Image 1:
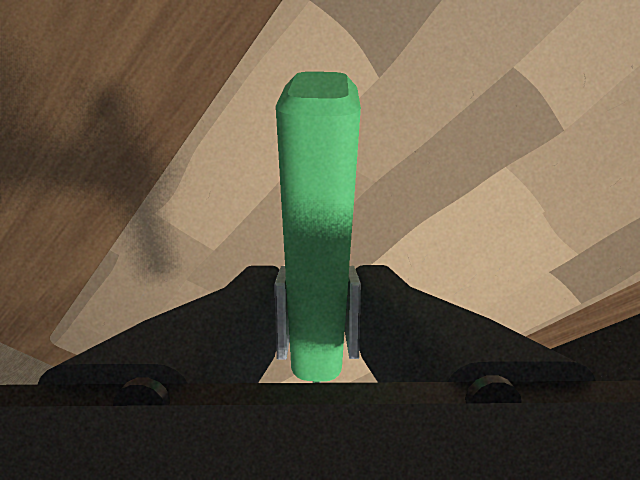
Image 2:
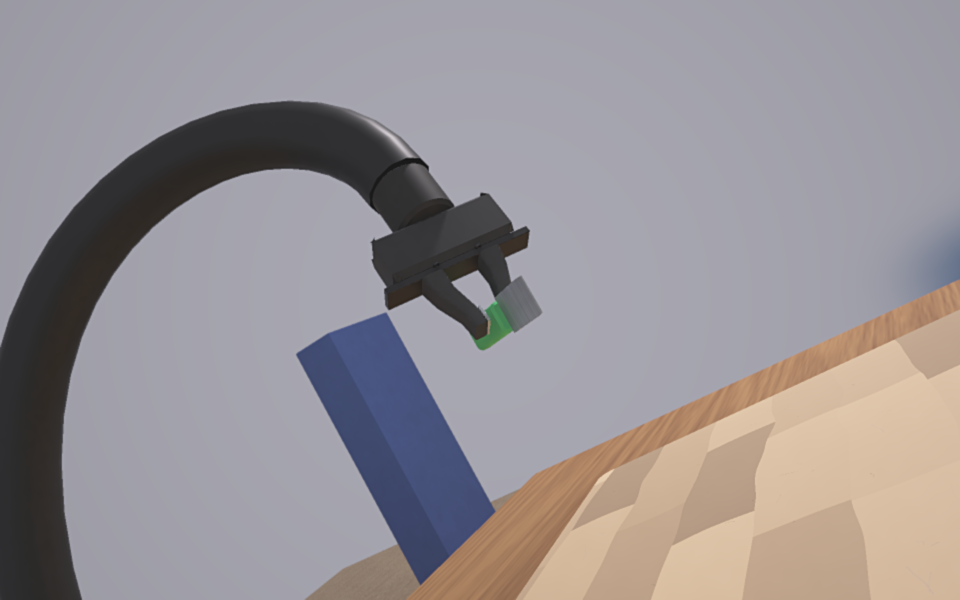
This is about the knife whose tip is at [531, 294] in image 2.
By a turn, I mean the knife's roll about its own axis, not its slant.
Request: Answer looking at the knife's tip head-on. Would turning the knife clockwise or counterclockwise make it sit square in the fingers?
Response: clockwise
